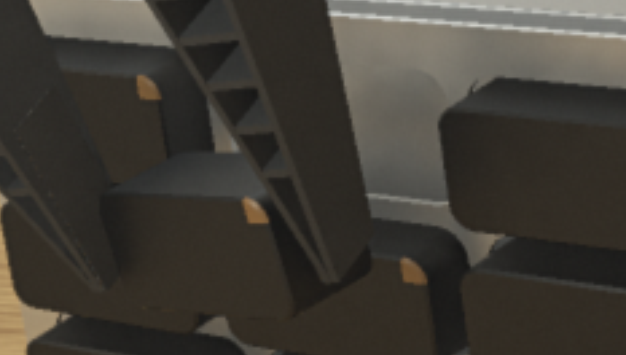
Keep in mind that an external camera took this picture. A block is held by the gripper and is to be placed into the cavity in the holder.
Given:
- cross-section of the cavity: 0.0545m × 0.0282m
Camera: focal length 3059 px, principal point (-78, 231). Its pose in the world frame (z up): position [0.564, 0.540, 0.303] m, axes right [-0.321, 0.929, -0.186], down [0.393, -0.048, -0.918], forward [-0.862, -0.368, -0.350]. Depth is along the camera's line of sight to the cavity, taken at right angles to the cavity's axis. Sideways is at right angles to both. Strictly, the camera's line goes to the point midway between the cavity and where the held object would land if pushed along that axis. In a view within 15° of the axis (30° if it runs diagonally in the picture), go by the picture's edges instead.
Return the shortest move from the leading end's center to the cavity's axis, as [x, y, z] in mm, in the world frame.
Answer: [1.1, 2.6, 10.0]
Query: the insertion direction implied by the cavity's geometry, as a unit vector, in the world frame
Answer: [-0.92, 0.40, 0.00]
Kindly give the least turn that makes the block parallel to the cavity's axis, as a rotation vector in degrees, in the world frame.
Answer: [-1, -3, 10]
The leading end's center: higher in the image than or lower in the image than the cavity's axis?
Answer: lower
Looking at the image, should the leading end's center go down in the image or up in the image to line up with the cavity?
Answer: up
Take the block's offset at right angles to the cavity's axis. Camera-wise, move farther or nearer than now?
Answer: Nearer
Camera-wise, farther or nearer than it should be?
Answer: Farther
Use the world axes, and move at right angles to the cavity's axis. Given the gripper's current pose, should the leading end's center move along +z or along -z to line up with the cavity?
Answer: +z
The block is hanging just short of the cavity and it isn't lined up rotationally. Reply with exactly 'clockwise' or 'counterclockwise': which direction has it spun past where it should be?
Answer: counterclockwise
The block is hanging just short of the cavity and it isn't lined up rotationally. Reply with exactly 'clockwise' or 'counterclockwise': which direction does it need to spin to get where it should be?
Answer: clockwise
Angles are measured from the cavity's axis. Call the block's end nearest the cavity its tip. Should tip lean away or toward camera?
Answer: away
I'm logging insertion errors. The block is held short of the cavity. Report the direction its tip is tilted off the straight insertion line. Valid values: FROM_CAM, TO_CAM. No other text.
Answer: TO_CAM
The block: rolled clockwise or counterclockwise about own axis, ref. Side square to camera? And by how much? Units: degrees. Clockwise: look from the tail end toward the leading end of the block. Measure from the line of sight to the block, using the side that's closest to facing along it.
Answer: 20 degrees clockwise
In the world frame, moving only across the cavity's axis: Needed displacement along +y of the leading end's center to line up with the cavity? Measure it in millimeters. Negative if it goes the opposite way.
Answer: 3
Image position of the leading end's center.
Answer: (272, 211)
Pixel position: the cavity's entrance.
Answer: (336, 128)
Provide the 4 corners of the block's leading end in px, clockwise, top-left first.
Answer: (174, 152), (341, 156), (377, 273), (209, 261)
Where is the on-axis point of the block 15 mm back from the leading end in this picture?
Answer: (216, 242)
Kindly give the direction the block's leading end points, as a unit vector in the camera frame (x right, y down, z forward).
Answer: [0.77, -0.40, 0.50]
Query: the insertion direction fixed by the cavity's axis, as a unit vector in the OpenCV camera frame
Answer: [0.66, -0.38, 0.64]
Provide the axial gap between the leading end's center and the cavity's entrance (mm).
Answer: 20
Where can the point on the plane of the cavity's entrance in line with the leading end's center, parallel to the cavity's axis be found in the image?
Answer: (331, 173)
